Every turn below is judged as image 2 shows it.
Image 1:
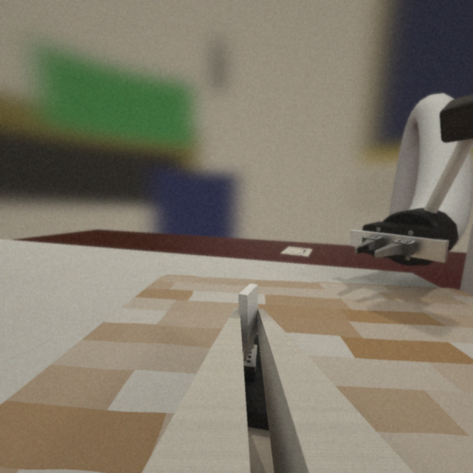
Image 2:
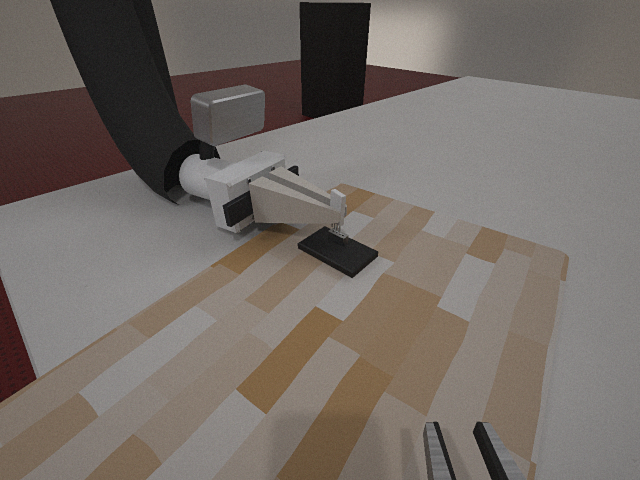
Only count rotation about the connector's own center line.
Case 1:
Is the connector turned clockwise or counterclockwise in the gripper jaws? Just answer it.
clockwise
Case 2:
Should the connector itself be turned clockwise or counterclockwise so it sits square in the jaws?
counterclockwise
